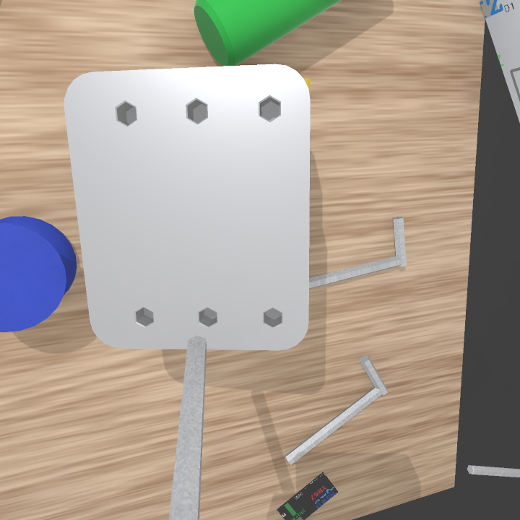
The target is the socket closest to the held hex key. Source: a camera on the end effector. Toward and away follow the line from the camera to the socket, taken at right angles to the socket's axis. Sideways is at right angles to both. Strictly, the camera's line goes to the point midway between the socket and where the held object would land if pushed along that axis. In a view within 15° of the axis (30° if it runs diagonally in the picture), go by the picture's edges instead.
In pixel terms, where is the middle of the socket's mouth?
(207, 317)

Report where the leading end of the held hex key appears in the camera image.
(197, 342)

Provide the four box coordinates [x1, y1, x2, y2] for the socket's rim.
[198, 308, 216, 326]

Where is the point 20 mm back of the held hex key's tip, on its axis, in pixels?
(193, 394)

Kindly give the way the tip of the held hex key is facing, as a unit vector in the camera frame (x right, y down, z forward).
[-0.09, -0.47, 0.88]

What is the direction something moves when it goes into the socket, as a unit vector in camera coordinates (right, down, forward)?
[0.07, -0.22, 0.97]

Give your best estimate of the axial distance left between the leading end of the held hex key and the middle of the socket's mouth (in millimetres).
10.0 mm

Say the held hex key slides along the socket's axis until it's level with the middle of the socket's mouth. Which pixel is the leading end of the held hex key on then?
(204, 329)

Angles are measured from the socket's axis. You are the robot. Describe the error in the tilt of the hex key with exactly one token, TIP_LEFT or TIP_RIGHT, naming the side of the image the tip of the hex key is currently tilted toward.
TIP_LEFT

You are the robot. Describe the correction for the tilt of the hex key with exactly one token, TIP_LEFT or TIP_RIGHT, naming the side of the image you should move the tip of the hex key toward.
TIP_RIGHT

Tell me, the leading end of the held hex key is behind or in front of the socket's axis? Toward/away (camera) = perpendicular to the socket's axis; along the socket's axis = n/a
Behind

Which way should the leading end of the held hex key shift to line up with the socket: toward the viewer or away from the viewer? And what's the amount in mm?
Toward, 4.0 mm

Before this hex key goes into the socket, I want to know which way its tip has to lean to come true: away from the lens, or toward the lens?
Away from the lens

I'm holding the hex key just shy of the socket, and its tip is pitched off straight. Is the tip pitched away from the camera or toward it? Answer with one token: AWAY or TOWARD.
TOWARD
